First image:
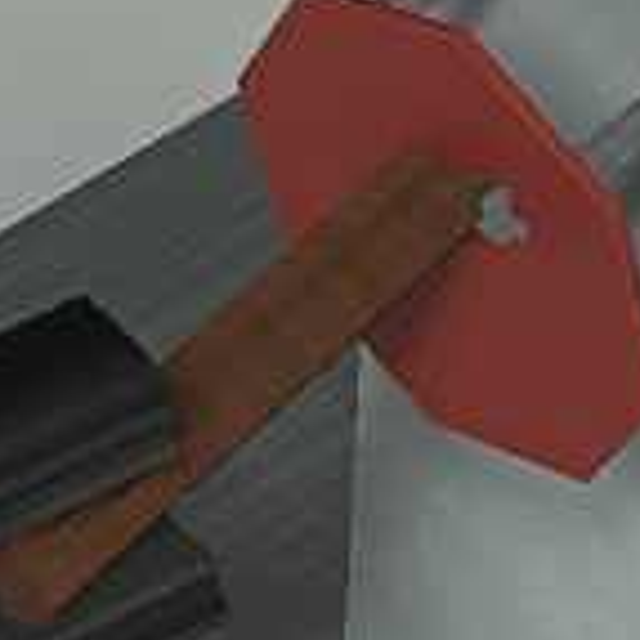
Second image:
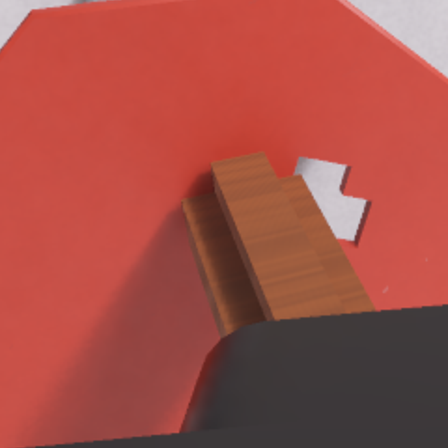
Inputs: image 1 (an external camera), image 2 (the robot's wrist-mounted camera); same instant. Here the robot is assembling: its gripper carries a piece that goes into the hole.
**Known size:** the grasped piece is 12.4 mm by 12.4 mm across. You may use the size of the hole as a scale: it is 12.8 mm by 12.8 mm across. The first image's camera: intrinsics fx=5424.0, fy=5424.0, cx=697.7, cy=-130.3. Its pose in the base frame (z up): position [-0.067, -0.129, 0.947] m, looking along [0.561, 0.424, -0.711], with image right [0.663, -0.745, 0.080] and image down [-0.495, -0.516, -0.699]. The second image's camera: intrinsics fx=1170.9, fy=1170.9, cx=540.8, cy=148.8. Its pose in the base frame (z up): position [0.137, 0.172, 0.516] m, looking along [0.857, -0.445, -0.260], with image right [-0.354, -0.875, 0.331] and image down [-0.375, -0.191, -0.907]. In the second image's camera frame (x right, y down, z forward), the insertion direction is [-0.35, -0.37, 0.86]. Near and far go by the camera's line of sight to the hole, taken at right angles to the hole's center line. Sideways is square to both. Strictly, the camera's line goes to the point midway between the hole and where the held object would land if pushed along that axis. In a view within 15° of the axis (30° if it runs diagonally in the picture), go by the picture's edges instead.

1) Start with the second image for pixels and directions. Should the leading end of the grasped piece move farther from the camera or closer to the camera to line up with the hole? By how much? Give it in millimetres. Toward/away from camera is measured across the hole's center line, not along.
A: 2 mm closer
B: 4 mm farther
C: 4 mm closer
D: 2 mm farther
B

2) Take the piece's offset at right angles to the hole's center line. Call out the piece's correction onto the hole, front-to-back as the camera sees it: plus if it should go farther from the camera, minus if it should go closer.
+4 mm

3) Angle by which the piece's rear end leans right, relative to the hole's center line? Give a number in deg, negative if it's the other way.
2.4
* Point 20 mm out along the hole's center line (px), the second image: x=348, y=305
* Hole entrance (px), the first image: x=487, y=214
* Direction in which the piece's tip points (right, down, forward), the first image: [0.61, -0.55, 0.57]
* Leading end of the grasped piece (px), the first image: x=440, y=187
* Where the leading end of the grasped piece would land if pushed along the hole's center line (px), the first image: x=444, y=184
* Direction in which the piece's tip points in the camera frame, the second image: [-0.40, -0.41, 0.82]
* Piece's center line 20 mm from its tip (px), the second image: x=289, y=308
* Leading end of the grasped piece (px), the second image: x=245, y=209
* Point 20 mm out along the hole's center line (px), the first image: x=367, y=307

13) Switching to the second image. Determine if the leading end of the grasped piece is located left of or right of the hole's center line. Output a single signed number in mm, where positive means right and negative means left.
-6

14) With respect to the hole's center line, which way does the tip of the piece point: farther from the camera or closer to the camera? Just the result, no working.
Closer
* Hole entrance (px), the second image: x=309, y=215
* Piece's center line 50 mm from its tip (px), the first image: x=153, y=446

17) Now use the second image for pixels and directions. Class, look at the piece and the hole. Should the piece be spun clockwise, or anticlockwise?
clockwise

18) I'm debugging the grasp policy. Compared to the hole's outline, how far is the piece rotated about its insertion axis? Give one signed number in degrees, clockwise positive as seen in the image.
-23.4°
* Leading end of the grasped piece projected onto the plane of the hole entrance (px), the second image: x=244, y=206

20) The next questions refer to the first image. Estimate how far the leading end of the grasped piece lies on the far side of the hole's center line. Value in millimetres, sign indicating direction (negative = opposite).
4

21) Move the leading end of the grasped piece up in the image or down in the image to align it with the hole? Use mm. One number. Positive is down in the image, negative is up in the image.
6

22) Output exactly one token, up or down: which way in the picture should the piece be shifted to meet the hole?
down
